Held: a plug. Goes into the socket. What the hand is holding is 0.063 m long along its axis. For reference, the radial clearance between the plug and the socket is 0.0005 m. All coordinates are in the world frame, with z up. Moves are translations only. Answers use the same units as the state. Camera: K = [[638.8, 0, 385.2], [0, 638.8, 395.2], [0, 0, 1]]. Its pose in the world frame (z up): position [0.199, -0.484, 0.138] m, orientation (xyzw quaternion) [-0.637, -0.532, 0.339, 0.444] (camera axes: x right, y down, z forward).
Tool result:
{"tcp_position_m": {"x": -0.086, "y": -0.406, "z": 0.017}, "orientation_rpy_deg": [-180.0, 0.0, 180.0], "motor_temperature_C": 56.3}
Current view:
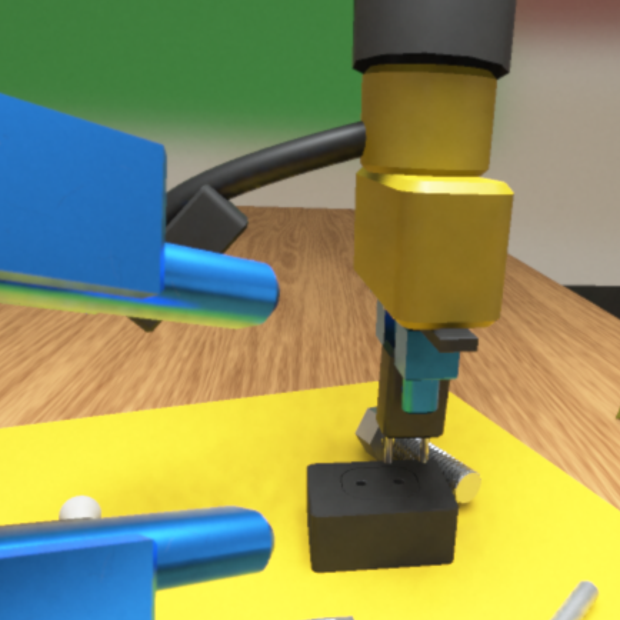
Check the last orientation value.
[-180.0, 0.0, 180.0]

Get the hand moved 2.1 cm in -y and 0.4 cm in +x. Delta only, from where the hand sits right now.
{"x": 0.004, "y": -0.021, "z": 0.000}
